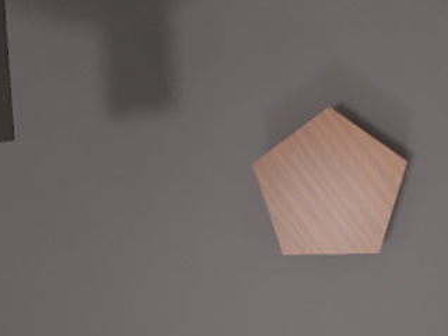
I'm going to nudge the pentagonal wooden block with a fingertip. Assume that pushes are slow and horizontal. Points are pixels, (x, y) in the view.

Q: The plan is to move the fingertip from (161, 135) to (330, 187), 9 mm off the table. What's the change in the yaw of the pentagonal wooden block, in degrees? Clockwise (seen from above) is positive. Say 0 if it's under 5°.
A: 0
